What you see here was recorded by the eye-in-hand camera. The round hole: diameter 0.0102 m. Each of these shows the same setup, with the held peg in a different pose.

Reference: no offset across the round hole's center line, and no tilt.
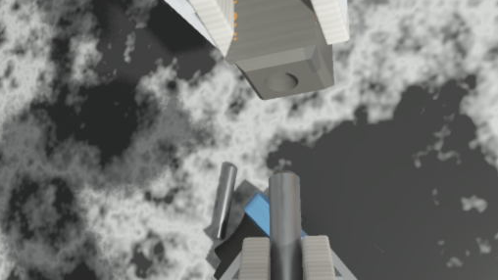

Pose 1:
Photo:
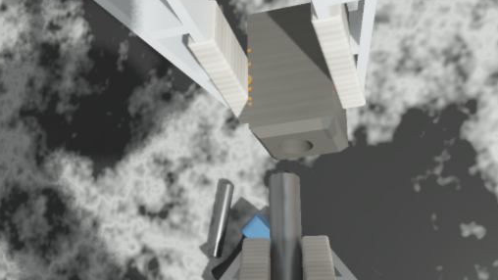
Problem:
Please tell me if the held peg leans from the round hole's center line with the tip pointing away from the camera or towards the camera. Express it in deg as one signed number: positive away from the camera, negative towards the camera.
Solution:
2
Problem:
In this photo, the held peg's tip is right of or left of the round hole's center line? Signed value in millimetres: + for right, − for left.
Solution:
-3.7
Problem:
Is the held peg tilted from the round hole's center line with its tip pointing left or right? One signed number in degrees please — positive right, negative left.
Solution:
0
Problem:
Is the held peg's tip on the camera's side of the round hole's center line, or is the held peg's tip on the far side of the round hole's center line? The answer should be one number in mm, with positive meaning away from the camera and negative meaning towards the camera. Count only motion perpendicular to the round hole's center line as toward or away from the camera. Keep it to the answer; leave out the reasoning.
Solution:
-2.9
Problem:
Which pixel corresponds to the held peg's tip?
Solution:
[283, 174]
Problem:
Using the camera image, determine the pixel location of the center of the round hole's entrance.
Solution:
[295, 146]
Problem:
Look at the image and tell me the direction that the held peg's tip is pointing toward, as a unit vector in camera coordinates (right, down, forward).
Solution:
[-0.03, -0.96, 0.27]
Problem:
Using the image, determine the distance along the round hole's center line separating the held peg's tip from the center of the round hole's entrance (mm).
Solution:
9.8

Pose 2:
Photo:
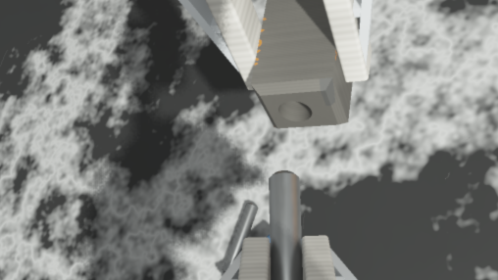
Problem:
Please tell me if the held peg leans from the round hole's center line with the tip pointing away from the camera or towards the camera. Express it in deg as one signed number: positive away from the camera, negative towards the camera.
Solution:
-5
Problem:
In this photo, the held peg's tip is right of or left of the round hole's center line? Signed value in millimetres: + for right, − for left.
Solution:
-0.5
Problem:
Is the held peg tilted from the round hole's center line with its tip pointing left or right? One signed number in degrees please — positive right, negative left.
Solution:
-9
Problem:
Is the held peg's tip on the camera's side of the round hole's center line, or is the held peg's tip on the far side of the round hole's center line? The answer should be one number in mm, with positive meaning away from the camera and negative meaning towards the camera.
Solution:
-1.4
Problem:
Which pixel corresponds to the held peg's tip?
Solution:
[283, 174]
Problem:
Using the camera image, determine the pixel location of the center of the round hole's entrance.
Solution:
[295, 111]
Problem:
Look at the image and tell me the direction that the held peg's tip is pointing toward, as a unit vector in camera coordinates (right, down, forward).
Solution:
[-0.03, -0.96, 0.27]
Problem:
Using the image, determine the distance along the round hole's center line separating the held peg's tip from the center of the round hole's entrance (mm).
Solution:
22.5

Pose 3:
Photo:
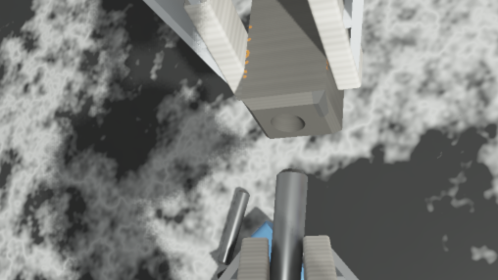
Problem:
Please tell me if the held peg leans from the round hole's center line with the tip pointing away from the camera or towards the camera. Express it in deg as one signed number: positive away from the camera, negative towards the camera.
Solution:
-9
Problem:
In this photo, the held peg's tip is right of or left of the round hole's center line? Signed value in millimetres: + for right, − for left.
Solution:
2.4
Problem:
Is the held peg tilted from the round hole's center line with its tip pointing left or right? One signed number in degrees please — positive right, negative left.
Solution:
0
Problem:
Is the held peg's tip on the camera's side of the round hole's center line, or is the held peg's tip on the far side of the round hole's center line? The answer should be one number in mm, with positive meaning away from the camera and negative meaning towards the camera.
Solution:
-3.1
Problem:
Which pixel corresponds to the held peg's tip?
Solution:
[292, 171]
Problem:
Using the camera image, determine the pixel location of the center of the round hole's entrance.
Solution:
[287, 123]
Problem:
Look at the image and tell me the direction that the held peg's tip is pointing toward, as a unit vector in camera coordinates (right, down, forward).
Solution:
[0.07, -0.99, 0.16]
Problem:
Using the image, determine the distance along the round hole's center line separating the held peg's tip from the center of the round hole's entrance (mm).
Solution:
17.0

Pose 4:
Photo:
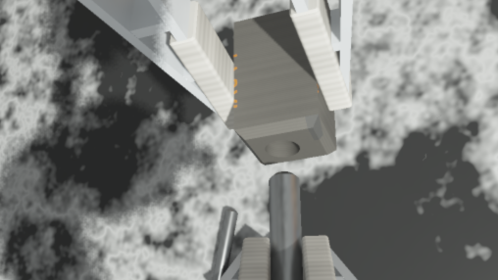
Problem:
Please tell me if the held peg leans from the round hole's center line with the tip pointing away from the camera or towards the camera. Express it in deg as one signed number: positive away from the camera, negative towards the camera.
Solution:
0
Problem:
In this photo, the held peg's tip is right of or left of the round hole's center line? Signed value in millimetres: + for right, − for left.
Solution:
0.2
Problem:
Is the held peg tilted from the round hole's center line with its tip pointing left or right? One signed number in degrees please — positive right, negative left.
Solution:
0
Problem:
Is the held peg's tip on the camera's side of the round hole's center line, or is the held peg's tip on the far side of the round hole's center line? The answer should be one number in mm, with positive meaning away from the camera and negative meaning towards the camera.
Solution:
-0.1
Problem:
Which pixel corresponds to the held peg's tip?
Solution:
[284, 175]
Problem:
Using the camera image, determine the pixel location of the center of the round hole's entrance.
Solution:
[282, 149]
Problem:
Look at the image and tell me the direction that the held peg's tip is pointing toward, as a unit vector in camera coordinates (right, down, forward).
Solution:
[-0.03, -0.95, 0.31]
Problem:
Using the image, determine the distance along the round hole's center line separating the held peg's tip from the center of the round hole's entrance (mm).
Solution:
8.7

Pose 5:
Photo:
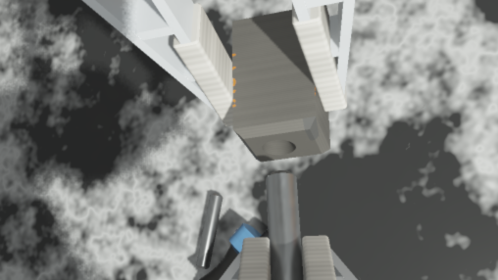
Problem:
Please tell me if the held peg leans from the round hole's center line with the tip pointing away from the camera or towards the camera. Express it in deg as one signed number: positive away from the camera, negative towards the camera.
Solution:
0
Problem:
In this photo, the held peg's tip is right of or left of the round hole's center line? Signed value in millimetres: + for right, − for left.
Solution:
0.3
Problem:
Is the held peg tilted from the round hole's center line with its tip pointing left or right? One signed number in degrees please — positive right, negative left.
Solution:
-2
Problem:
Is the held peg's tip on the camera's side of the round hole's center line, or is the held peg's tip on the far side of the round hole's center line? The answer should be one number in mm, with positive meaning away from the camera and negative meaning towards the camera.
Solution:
-6.9
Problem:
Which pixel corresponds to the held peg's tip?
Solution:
[280, 174]
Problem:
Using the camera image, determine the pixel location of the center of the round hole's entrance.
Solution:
[278, 147]
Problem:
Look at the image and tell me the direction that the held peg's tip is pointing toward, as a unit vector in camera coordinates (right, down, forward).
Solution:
[-0.07, -0.96, 0.26]
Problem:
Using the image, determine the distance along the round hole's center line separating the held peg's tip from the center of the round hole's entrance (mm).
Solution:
11.7

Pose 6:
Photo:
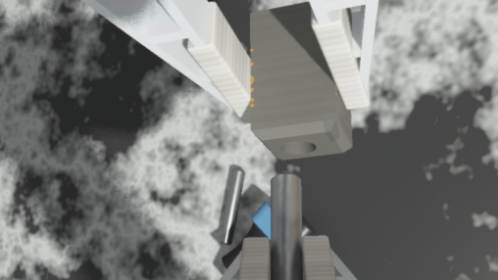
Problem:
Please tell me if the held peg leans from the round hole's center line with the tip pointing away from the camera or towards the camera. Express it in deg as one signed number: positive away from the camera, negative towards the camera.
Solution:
8
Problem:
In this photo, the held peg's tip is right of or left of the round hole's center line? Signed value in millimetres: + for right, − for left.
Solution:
-3.8
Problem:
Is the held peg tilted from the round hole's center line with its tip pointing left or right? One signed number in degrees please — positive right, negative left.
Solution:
0
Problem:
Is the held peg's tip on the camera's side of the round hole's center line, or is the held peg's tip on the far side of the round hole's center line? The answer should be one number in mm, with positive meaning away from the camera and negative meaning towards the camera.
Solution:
-0.1
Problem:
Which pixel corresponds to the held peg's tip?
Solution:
[285, 176]
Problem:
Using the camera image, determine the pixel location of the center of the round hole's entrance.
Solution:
[298, 147]
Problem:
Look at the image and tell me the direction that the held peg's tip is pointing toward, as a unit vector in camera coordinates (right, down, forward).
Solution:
[-0.02, -0.94, 0.34]
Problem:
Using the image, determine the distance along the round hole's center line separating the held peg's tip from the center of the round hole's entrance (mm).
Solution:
8.7

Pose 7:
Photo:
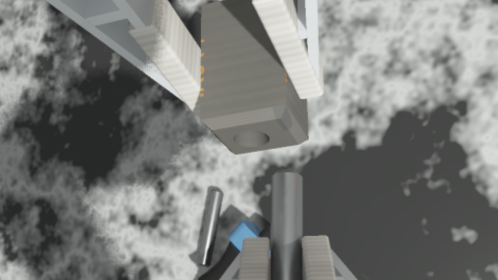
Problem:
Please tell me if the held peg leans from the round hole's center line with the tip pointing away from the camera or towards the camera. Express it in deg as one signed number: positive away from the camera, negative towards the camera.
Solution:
-3
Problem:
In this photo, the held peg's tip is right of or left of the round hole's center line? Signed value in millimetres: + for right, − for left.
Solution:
9.7
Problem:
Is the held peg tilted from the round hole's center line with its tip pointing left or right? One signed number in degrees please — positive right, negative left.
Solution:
2
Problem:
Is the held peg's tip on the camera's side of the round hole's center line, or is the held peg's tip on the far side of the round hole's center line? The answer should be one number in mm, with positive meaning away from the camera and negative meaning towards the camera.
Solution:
2.1
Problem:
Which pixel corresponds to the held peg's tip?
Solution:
[286, 172]
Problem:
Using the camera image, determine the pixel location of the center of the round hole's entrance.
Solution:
[251, 139]
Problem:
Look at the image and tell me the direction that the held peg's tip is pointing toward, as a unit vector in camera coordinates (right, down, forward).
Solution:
[0.00, -0.98, 0.21]
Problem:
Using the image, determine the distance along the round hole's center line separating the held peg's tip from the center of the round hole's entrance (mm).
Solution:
9.5
